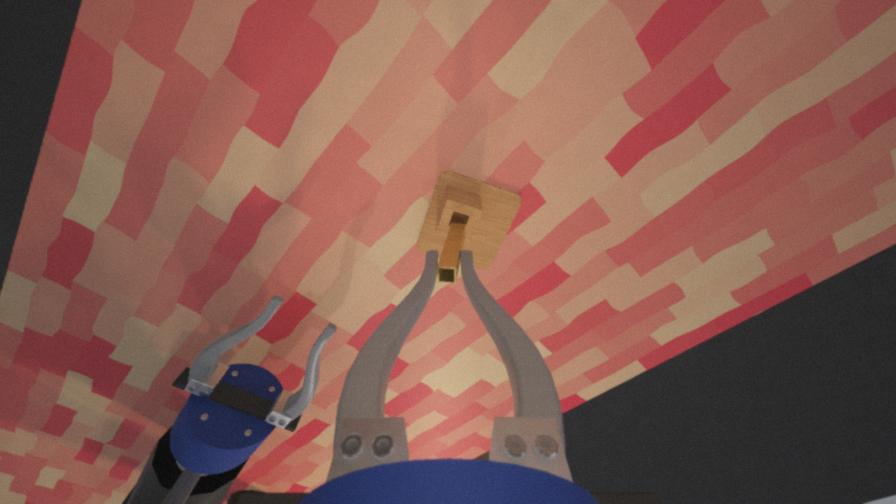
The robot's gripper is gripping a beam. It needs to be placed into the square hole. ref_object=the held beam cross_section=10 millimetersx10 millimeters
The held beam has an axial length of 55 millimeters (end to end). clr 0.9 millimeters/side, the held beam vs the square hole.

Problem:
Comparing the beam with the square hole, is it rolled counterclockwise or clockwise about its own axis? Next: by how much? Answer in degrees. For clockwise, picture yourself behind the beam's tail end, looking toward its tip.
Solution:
19° counterclockwise
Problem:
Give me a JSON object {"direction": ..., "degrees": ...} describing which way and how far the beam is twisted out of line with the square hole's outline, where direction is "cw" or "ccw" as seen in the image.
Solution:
{"direction": "ccw", "degrees": 19}
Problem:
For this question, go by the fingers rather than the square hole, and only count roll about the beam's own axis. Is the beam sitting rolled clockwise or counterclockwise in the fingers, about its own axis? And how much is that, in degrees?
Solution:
0°
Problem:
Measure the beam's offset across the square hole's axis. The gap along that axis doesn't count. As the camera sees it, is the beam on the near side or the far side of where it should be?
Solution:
the far side
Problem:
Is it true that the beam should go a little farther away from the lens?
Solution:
No
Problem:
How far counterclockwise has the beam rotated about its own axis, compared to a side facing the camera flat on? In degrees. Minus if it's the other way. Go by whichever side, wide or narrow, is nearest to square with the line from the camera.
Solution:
+12
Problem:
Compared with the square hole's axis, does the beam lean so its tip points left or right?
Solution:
Right
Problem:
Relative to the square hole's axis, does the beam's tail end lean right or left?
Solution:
Left
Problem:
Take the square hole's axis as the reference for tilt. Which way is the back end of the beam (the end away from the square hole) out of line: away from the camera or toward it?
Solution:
Toward it
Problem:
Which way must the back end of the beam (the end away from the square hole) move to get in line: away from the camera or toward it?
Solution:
Away from the camera
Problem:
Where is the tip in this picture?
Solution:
(458, 230)
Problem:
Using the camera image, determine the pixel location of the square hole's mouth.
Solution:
(458, 220)
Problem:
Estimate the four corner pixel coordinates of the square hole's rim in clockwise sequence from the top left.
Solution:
(453, 211), (469, 216), (464, 230), (448, 225)
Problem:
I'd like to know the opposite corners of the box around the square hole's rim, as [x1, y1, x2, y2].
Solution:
[448, 211, 469, 230]
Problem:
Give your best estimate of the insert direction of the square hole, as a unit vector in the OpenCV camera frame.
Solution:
[0.00, -0.53, 0.85]
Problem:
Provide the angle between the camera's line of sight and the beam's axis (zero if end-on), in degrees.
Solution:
26
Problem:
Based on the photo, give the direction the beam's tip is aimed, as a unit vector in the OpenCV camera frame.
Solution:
[0.13, -0.48, 0.87]
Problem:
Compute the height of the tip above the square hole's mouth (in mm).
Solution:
8
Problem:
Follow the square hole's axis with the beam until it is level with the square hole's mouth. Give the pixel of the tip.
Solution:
(457, 224)
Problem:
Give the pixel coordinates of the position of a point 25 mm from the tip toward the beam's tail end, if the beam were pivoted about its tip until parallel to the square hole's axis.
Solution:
(459, 249)
